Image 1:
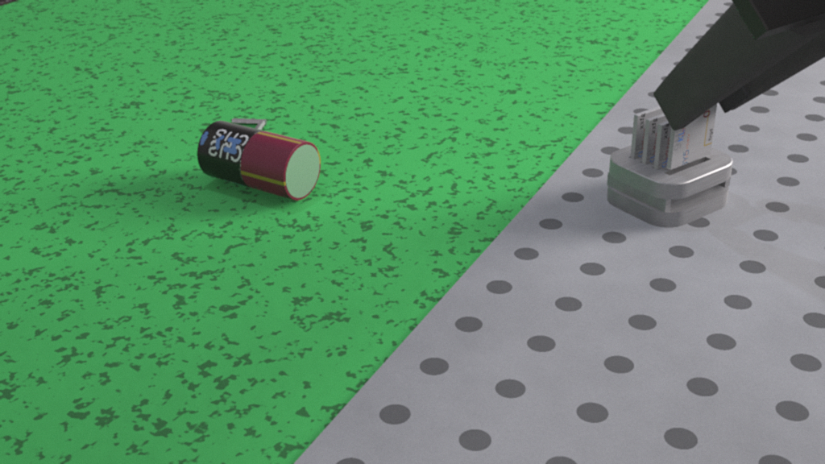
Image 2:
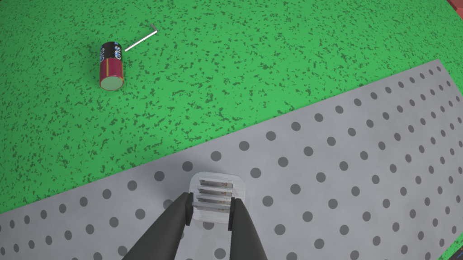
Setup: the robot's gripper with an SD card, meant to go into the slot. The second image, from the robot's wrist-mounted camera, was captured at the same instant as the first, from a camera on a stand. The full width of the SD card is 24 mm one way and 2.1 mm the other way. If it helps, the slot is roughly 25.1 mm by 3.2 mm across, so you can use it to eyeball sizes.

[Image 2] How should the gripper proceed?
It's lined up and straight, so guide it straight in.
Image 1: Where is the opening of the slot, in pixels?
[687, 165]
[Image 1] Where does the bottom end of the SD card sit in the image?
[688, 161]
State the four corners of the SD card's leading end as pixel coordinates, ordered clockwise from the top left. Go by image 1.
[666, 168], [706, 152], [710, 154], [670, 170]
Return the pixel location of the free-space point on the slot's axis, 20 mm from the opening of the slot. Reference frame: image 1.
[693, 120]
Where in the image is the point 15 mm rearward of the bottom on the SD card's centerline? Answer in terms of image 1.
[693, 127]
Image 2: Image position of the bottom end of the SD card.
[213, 209]
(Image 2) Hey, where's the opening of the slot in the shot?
[213, 209]
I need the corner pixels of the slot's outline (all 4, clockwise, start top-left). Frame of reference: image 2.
[197, 205], [230, 209], [230, 213], [197, 209]
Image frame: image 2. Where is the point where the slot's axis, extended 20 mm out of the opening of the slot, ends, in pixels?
[212, 207]
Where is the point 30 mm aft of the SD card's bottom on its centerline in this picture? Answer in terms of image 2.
[211, 206]
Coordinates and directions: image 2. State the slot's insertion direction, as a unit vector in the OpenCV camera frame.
[-0.02, 0.38, 0.92]
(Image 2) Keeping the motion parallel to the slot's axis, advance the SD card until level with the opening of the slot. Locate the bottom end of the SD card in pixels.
[213, 209]
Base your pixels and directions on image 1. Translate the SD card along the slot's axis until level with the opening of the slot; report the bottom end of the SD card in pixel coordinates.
[688, 165]
